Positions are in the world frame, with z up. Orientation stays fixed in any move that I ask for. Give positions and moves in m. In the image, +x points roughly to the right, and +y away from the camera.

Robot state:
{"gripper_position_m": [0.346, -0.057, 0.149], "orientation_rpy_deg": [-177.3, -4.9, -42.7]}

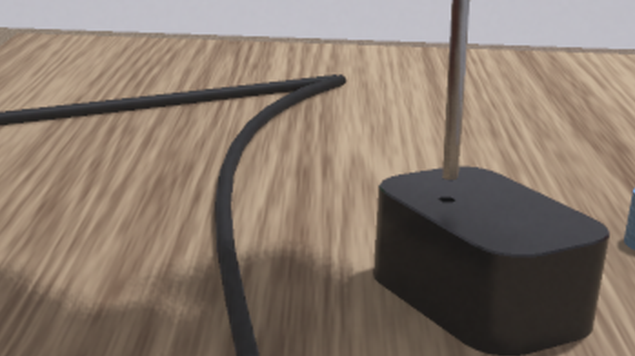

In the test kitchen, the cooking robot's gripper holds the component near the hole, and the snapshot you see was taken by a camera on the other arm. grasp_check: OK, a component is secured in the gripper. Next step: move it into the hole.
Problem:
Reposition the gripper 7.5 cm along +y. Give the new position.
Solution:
[0.346, 0.018, 0.149]
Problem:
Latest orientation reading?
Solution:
[-177.3, -4.9, -42.7]
